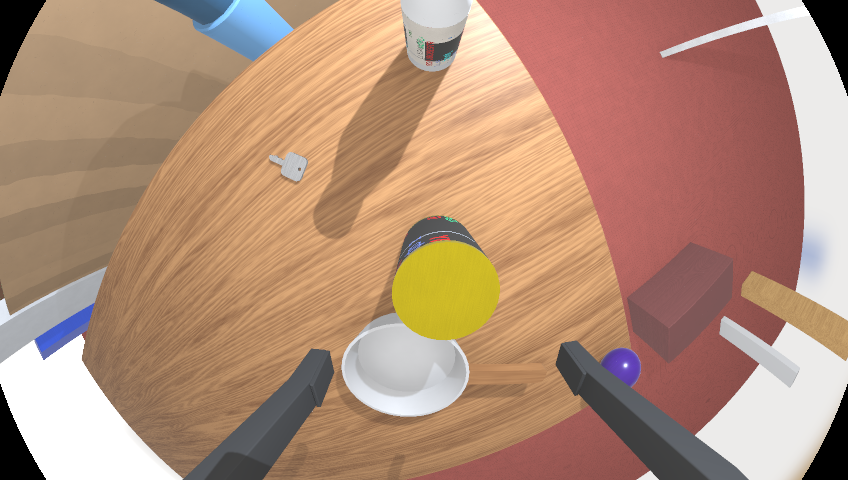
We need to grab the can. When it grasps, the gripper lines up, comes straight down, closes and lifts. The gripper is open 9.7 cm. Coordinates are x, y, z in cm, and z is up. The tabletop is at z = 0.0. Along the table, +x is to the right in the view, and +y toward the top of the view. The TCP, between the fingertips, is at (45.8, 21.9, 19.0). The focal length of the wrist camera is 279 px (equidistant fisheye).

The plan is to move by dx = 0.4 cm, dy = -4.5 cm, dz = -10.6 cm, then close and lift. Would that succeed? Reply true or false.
false

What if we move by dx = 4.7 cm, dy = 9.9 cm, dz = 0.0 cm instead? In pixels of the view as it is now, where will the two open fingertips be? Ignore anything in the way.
(450, 99) and (667, 133)

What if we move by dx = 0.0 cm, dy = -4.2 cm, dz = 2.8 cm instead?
(335, 468) and (555, 458)

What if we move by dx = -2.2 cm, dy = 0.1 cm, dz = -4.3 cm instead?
(316, 310) and (489, 310)

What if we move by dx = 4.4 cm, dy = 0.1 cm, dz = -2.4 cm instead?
(435, 331) and (606, 316)
